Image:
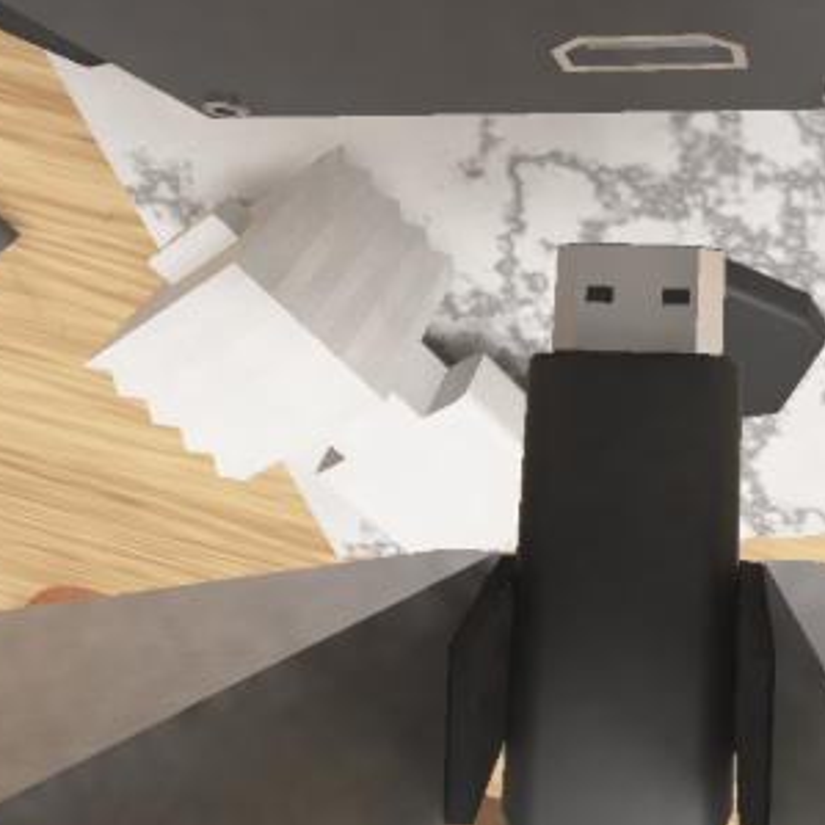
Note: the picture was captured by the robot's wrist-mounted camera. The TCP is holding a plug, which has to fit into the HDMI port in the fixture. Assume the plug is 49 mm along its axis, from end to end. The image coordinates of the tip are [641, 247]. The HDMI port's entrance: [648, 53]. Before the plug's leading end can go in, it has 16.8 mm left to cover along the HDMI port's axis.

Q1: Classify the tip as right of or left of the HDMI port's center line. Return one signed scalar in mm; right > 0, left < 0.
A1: 0
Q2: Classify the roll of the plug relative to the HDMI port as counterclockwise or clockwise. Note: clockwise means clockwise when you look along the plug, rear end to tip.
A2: Clockwise
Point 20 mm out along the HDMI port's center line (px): [636, 280]
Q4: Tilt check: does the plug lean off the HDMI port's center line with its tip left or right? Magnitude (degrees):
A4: 0 degrees
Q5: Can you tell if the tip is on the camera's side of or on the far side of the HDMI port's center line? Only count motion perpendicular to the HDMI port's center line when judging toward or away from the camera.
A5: Far side
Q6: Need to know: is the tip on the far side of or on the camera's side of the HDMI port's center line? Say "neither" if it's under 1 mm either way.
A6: Far side
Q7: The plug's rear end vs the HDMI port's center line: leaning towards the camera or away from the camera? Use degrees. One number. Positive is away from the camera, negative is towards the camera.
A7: 4
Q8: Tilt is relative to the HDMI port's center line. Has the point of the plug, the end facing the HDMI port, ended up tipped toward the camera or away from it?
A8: Toward the camera
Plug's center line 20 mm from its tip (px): [631, 493]
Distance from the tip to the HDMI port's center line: 2 mm
